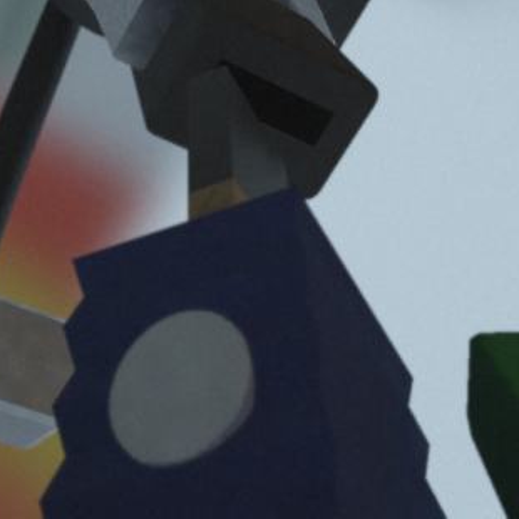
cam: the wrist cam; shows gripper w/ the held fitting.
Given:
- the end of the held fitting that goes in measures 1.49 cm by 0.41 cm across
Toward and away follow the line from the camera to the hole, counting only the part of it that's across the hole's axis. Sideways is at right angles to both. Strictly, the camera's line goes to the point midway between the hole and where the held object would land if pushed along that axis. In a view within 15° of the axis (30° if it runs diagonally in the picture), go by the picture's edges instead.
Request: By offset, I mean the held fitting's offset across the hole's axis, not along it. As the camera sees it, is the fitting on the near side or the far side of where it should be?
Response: the near side
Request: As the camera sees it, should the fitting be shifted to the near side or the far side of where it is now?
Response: the far side
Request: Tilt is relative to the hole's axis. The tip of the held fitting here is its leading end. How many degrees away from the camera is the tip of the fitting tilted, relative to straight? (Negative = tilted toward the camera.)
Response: -12°
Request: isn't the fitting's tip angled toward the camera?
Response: yes
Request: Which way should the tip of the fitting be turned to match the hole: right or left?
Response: Left
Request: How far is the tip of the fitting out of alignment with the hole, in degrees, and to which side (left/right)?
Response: 16 degrees, right
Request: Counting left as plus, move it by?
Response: -3.9 mm
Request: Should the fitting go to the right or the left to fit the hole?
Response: It should go to the right.
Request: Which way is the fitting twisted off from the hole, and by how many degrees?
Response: Clockwise, 33°
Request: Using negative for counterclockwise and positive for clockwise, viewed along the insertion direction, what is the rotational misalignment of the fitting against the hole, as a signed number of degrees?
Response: +33°
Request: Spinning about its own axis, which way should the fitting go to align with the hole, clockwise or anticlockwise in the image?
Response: It should go anticlockwise.
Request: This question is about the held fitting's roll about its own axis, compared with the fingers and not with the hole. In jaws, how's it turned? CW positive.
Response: -24°
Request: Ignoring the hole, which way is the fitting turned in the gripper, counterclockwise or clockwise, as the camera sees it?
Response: It's turned counterclockwise in the gripper.
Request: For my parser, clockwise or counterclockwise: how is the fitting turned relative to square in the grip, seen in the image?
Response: counterclockwise
